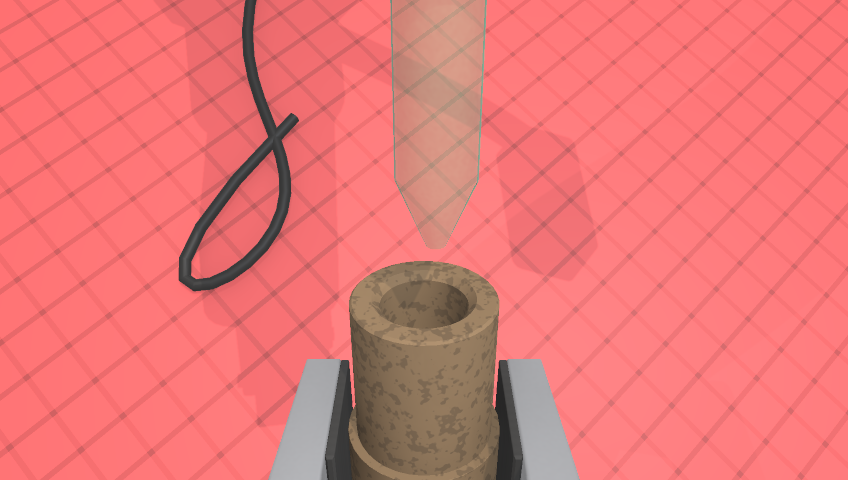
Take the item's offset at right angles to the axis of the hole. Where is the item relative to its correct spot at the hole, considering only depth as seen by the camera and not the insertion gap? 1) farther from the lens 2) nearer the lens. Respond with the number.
2
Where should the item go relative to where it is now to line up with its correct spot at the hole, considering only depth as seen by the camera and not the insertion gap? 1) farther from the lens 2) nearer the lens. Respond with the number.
1
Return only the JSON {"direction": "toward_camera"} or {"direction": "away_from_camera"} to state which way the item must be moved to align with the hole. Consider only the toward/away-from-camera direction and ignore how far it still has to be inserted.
{"direction": "away_from_camera"}
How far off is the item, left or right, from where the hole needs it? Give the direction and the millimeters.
1.7 mm right
